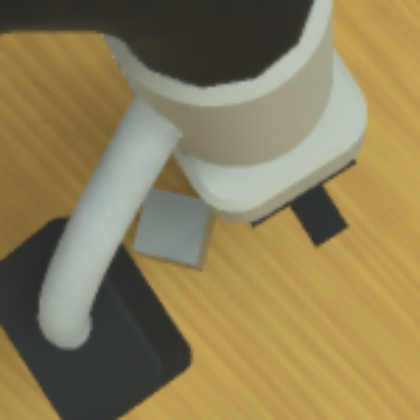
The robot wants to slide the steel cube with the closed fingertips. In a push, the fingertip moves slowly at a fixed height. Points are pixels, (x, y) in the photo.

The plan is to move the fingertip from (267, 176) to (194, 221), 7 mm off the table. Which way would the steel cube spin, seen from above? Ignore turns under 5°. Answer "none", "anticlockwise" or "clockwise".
none
